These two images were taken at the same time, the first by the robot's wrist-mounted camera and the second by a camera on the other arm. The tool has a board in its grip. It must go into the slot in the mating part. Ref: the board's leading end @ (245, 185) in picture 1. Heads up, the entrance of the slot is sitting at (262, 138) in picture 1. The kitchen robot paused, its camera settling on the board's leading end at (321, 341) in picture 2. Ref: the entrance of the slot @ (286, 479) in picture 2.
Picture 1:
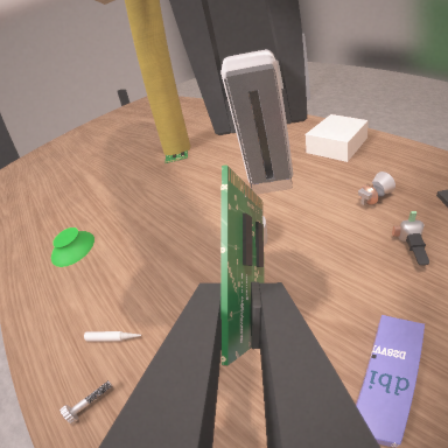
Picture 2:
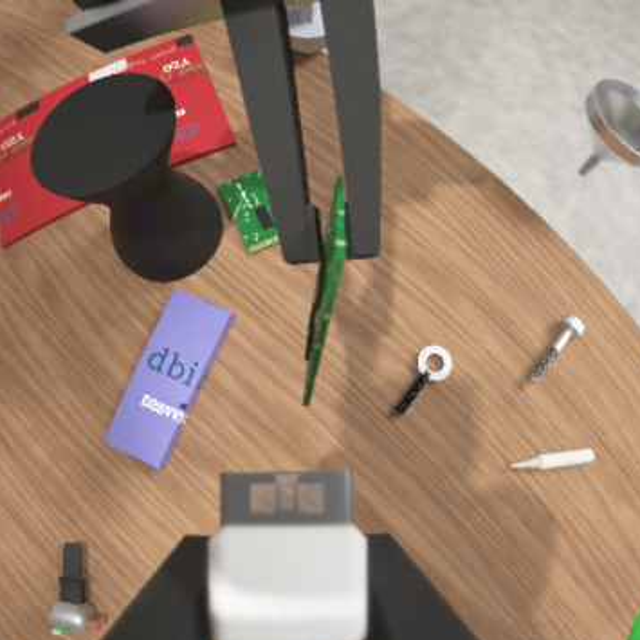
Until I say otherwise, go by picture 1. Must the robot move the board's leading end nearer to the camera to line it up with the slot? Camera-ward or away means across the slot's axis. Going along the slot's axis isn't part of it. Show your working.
Picture 1: leading end at (245, 185), slot at (262, 138)
Picture 2: leading end at (321, 341), slot at (286, 479)
Let g be the gap along the axis, d the offset away from picture 1's camera, and s the offset to the right in picture 1
s ≈ -6.8 mm
In picture 1 it looks 13.7 mm out along the axis: 0.5 g + 0.86 d + 0.05 s = 13.7
In picture 2 it looks 26.5 mm out along the axis: 1.0 g - 0.04 d = 26.5
Solving: g = 26.5 mm, d = 0.9 mm
Answer: yes

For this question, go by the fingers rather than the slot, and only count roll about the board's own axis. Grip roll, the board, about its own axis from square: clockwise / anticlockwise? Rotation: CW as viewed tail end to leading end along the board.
anticlockwise

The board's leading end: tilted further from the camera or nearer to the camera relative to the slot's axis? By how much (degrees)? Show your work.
If it were straight, the board would be seen about 39° from end-on
It's seen about 72° from end-on
Its tail end leans 72 - 39 = 33° further from the camera, so its leading end points nearer to the camera
Answer: 33° nearer

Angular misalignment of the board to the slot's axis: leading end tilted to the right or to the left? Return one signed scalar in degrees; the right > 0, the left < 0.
2

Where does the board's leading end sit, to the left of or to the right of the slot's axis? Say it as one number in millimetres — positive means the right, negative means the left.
-6.8

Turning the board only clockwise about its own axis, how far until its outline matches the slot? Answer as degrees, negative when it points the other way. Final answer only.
6

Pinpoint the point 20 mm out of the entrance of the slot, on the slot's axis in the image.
(266, 169)

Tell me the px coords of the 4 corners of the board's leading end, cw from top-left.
(221, 165), (227, 164), (262, 200), (258, 200)

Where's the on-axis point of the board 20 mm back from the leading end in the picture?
(246, 250)

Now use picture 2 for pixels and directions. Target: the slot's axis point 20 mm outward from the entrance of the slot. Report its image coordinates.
(285, 373)

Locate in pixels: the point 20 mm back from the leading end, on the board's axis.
(324, 288)

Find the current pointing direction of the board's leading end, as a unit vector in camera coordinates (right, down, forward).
[-0.10, 0.75, -0.66]

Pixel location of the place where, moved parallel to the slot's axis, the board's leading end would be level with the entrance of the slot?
(324, 479)

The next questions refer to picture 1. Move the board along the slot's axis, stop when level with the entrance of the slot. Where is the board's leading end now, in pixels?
(244, 142)

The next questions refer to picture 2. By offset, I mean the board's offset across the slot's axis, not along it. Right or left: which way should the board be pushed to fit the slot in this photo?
It should be pushed to the left.

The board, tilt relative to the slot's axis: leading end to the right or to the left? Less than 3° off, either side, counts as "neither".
left

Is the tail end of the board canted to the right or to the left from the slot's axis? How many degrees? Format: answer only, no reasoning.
5° right
